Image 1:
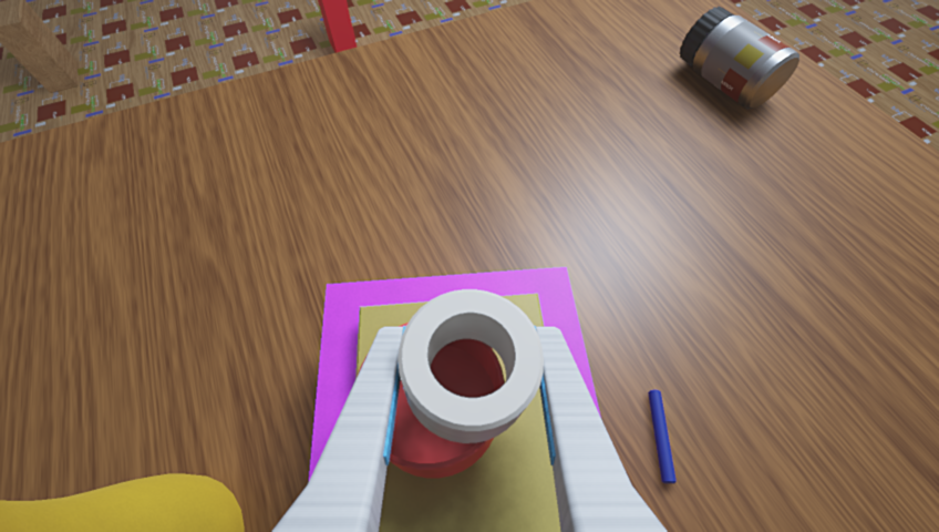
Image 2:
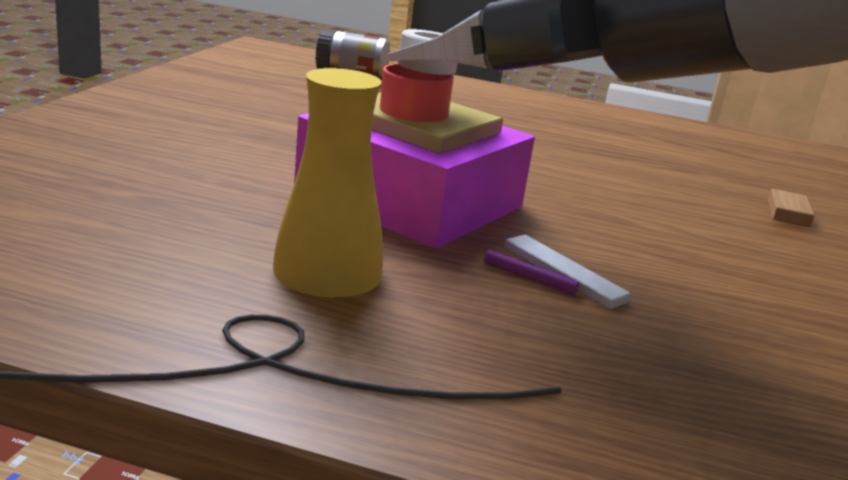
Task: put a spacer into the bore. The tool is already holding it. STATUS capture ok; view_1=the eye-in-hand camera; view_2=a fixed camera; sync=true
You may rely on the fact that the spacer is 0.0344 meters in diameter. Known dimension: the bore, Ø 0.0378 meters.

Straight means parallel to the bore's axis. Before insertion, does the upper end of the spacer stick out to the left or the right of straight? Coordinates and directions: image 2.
right
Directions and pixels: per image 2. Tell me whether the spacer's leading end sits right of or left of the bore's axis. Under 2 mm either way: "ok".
Right
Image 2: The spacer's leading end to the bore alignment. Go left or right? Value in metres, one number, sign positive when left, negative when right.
0.004
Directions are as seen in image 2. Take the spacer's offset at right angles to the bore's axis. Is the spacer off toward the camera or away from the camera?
away from the camera
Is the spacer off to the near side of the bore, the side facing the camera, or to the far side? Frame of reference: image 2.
far
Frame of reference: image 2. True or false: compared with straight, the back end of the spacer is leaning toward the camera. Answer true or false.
false
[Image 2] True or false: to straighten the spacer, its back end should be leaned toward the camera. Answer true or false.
true
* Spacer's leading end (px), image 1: [467, 375]
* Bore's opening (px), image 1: [430, 386]
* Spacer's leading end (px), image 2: [426, 67]
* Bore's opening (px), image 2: [418, 71]
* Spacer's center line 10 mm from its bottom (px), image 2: [429, 49]
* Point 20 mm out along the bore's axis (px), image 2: [422, 36]
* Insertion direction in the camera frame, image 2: [-0.12, 0.90, 0.41]
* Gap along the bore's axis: 0.001 m
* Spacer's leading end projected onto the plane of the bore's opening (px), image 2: [426, 69]
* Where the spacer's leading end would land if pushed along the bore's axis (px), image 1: [467, 376]
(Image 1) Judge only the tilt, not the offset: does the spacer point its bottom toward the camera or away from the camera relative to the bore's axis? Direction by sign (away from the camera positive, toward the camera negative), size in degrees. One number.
1
